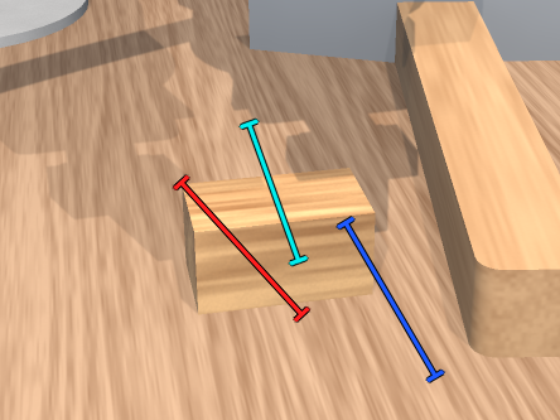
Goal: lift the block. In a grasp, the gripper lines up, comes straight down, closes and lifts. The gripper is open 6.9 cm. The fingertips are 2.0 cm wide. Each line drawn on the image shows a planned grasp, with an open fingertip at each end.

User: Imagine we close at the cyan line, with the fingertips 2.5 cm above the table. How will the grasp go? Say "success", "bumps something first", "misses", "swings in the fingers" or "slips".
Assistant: misses
